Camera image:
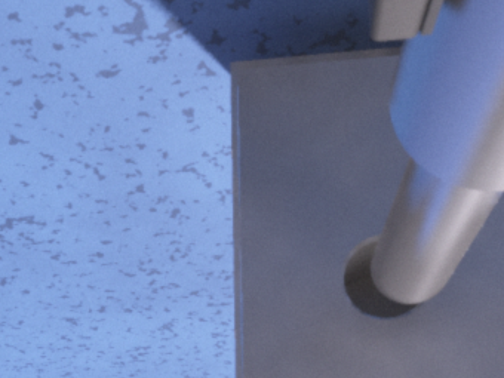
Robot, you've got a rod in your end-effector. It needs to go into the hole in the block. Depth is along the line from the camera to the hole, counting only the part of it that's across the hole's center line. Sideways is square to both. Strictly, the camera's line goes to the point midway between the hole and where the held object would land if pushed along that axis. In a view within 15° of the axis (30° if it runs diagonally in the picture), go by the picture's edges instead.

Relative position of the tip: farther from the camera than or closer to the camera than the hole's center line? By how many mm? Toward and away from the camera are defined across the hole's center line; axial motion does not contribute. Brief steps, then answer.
Tip at (410, 267), hole at (386, 276)
Gap along the axis ≈ 8.6 mm
Pushed straight in, it lands at (399, 287)
Its miss has a component of 5.5 px closer to the camera
Scale that way ≈ 5.09 px/mm
Offset = 5.5 / 5.09 = 1.1 mm
So: 1.1 mm closer

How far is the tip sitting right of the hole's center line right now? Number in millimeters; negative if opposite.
3.1

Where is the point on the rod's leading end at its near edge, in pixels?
(394, 300)

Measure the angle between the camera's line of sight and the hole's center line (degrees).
27

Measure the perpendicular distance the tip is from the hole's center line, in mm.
3.3
